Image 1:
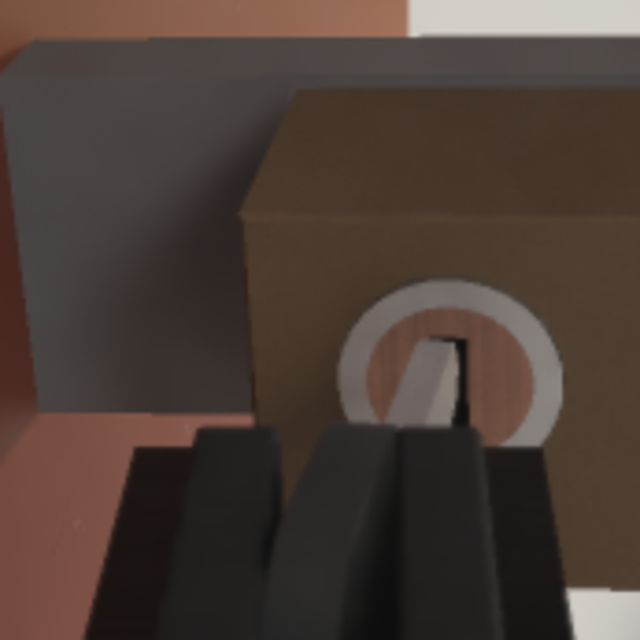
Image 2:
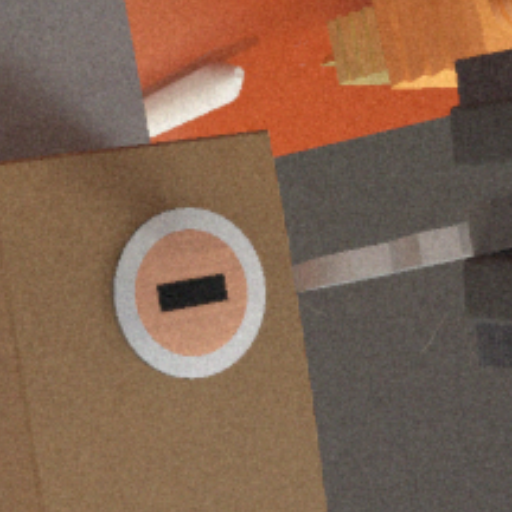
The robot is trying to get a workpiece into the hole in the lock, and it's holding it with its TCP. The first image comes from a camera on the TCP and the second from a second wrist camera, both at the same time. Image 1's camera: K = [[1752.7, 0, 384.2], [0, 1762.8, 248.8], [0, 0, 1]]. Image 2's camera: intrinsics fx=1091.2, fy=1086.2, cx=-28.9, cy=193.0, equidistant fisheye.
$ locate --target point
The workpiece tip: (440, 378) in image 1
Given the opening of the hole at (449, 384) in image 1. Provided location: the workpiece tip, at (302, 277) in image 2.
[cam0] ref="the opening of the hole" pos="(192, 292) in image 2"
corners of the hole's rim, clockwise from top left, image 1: (429, 337), (467, 337), (469, 430), (432, 429)
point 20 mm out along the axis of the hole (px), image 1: (432, 508)
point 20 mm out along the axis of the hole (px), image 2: (289, 282)
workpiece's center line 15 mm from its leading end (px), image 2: (400, 255)
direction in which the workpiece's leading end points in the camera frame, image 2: [-0.36, 0.20, 0.91]
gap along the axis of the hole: 12.2 mm
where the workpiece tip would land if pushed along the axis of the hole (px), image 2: (244, 284)
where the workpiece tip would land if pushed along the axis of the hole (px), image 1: (450, 311)
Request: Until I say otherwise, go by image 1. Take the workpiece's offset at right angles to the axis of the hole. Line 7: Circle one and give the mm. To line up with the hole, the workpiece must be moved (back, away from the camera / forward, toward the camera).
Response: Back, away from the camera, 6.7 mm
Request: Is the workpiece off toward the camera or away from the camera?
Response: toward the camera
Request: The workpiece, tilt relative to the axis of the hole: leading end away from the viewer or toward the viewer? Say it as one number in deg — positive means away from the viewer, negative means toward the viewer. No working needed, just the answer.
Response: +5
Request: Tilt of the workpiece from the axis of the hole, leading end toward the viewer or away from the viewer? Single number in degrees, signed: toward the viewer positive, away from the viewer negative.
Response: -5
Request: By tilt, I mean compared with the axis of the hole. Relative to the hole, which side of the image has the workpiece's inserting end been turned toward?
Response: Right
